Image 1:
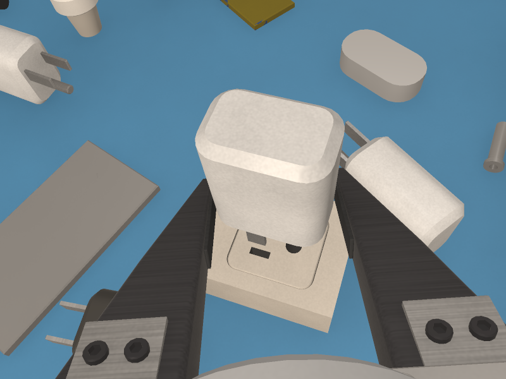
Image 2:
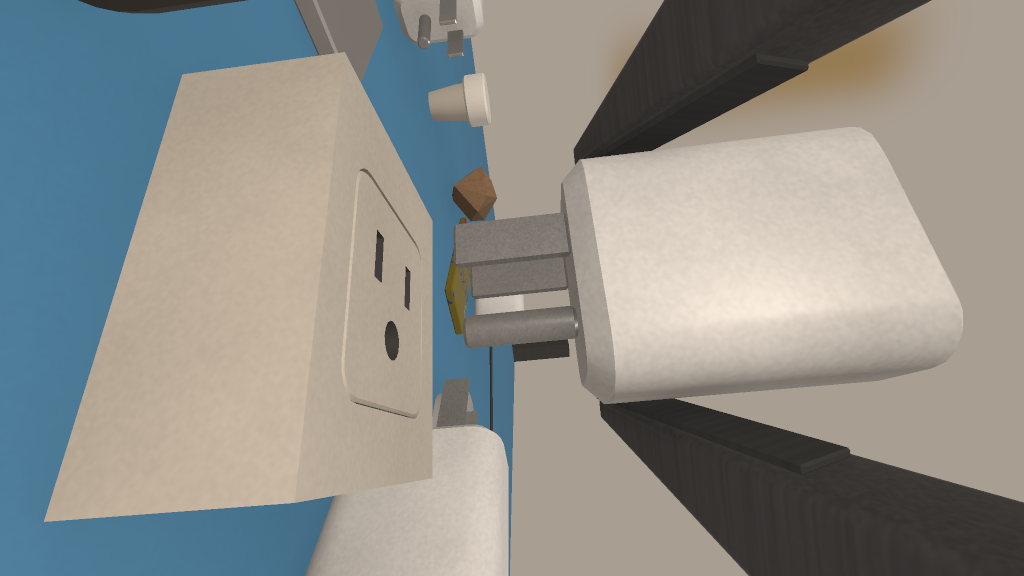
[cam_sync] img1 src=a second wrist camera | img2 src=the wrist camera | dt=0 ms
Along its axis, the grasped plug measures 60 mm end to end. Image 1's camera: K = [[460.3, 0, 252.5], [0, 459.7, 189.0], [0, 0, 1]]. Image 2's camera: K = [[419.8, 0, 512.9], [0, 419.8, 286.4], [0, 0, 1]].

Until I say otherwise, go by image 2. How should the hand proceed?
It's lined up and straight, so slide it straight in.
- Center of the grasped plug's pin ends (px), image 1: [277, 229]
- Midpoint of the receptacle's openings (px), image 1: [278, 241]
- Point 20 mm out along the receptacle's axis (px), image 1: [276, 217]
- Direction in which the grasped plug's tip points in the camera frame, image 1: [0.08, 0.49, 0.87]
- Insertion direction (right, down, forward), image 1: [0.08, 0.49, 0.87]
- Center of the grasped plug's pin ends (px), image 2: [464, 295]
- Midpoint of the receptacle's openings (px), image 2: [393, 303]
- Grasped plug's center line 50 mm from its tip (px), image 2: [803, 260]
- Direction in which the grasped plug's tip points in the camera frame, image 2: [-0.99, 0.10, 0.06]
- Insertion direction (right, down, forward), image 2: [-0.99, 0.10, 0.06]
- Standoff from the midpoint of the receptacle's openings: 11.2 mm
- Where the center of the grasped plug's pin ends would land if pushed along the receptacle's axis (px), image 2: [392, 302]
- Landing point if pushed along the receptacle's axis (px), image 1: [278, 242]
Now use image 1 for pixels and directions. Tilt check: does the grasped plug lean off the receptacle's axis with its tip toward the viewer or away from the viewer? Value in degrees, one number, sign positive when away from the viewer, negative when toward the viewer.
0
